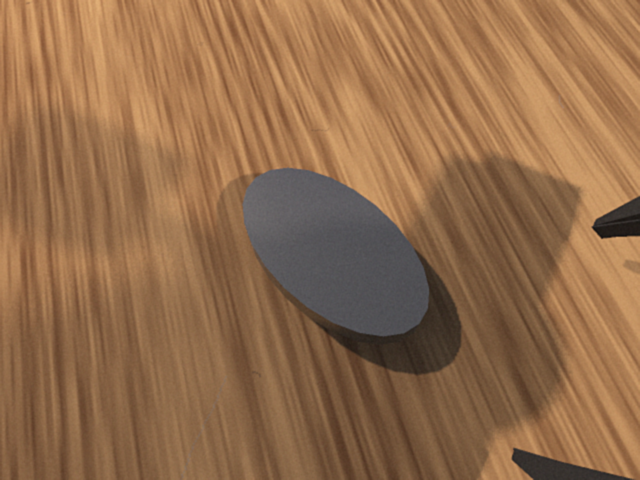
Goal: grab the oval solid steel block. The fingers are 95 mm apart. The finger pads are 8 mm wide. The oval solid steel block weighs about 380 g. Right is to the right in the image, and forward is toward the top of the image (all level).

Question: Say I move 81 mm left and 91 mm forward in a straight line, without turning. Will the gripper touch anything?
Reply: Yes.
